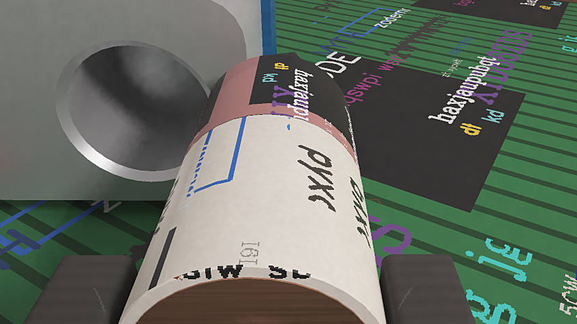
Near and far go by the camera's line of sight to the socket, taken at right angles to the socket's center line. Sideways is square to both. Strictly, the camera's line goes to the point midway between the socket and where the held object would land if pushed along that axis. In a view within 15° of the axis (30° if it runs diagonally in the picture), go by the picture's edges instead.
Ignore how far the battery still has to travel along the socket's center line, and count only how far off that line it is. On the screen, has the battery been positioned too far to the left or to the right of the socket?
It has been positioned too far to the right.

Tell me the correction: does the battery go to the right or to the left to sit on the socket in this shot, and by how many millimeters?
To the left, 30.5 millimeters

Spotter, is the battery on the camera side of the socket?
Yes
